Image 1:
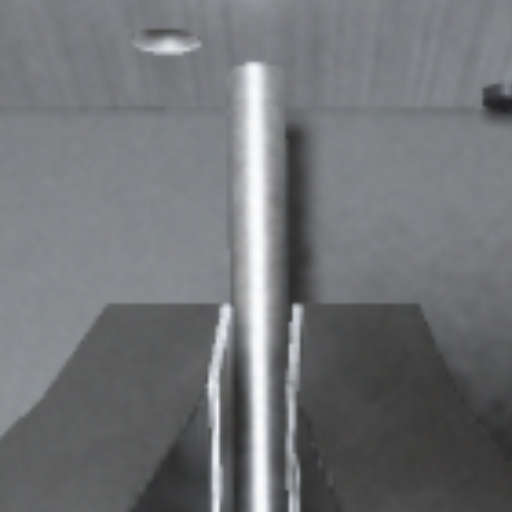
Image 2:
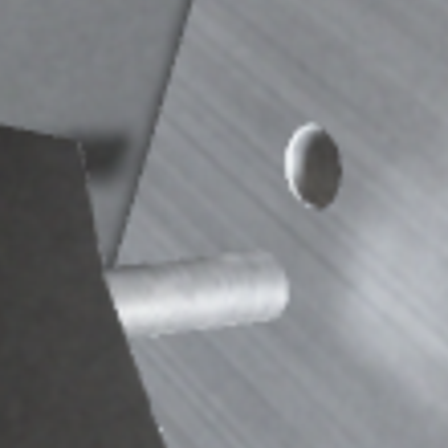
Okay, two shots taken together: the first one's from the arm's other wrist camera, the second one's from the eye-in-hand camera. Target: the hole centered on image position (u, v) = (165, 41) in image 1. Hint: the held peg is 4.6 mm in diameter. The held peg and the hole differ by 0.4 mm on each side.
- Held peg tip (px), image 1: (256, 74)
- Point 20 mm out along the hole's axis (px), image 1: (163, 281)
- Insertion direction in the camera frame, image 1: [0.00, -0.99, 0.12]
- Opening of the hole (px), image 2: (313, 167)
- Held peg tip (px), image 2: (265, 285)
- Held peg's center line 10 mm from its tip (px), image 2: (146, 299)
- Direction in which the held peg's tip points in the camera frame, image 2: [0.84, 0.05, 0.54]
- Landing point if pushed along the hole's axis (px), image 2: (306, 281)
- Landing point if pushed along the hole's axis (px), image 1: (256, 29)

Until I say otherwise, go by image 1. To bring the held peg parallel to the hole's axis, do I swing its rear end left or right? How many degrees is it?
1° left

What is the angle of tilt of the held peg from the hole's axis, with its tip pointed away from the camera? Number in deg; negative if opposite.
1

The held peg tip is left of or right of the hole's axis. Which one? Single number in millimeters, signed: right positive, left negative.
7.3

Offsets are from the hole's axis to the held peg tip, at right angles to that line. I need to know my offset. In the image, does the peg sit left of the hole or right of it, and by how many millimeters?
Right of it, 7.3 mm

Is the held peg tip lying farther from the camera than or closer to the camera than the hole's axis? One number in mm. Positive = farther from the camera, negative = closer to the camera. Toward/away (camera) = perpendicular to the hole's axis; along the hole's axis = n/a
-3.0

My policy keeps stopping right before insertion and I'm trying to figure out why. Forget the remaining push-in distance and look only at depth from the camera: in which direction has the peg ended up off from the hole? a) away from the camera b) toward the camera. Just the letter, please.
b
